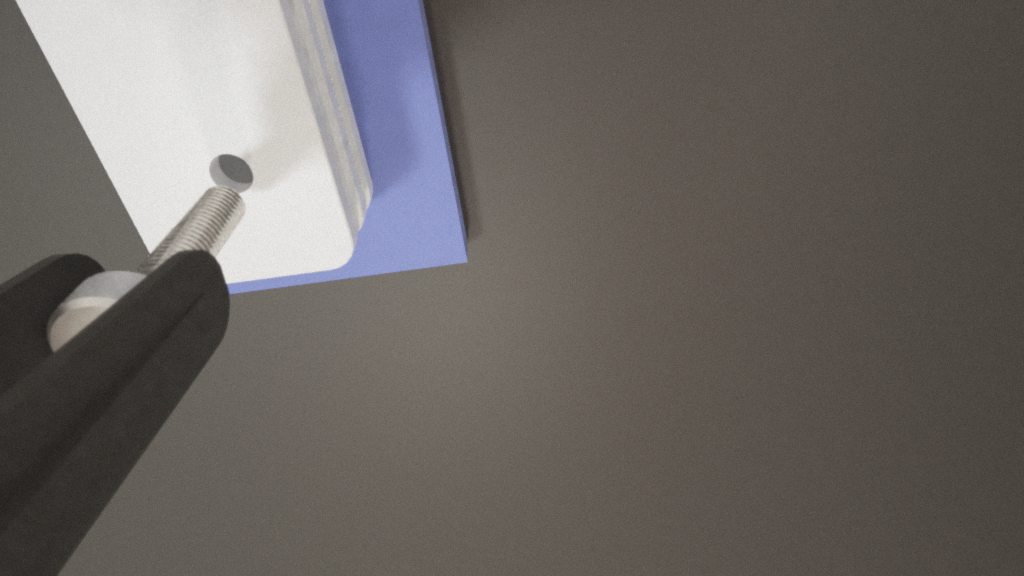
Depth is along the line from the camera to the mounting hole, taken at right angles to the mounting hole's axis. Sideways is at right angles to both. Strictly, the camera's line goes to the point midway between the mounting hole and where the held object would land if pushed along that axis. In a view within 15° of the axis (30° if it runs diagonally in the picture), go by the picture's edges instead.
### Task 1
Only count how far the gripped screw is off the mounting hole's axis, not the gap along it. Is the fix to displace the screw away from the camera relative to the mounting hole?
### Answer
No

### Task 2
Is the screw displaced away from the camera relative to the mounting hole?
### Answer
Yes

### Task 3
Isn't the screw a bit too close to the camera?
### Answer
No

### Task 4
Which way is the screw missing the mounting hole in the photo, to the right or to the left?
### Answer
It's missing it to the right.
